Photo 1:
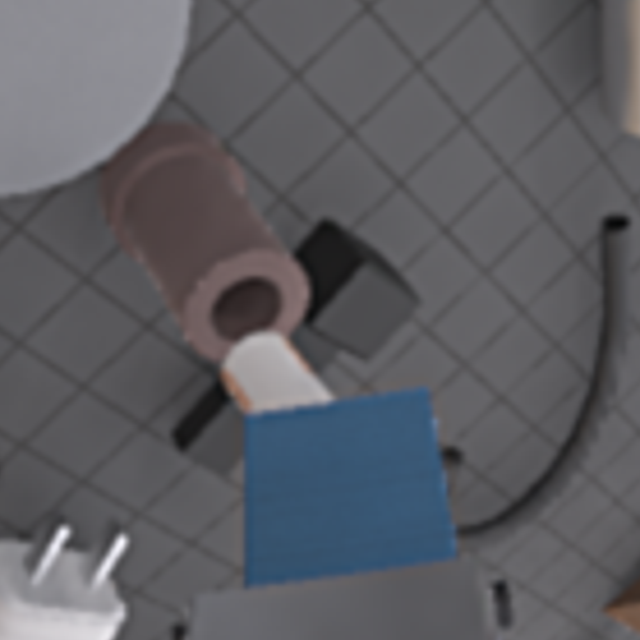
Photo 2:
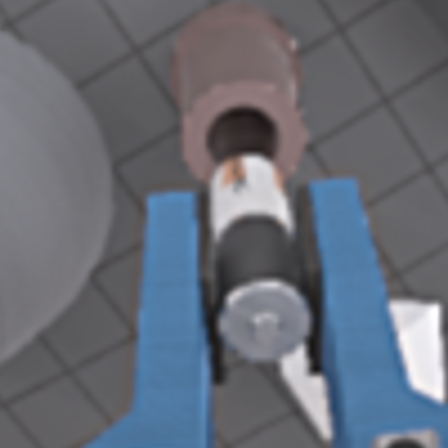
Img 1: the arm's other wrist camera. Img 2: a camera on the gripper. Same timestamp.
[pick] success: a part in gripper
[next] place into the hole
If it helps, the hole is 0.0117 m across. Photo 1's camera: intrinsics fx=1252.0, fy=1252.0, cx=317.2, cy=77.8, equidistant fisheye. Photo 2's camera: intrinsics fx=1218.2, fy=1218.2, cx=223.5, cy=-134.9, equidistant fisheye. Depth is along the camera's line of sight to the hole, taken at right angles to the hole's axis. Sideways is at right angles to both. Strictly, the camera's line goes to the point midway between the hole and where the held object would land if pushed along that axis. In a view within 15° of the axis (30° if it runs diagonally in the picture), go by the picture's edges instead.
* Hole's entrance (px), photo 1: (247, 309)
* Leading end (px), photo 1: (255, 362)
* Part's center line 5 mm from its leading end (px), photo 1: (271, 383)
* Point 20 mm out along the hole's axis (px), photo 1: (301, 391)
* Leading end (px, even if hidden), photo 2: (246, 188)
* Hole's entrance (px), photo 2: (243, 140)
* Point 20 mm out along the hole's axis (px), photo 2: (249, 192)
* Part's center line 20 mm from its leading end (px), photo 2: (254, 241)
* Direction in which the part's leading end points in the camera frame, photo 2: [-0.03, -0.11, 0.99]
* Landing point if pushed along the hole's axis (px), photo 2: (243, 158)
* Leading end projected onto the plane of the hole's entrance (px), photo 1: (227, 316)
